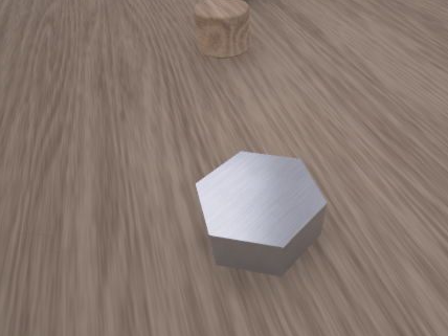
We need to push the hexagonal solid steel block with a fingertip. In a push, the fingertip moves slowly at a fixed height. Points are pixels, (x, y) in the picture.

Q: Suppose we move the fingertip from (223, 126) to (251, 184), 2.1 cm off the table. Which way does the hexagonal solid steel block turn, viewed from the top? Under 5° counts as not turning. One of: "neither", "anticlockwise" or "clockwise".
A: neither
